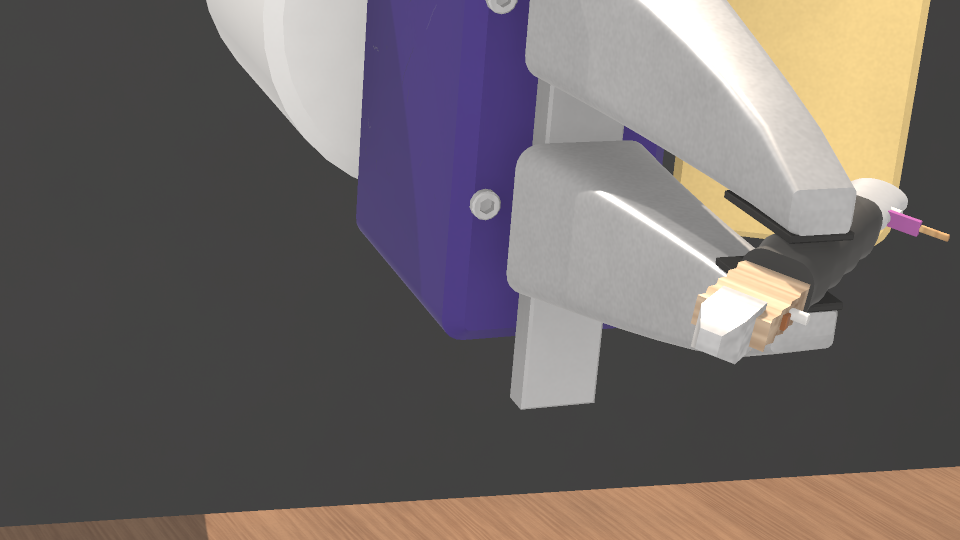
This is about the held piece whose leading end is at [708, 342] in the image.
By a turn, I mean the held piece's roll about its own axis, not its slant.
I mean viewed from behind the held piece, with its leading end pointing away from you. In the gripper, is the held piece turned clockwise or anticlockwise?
Anticlockwise
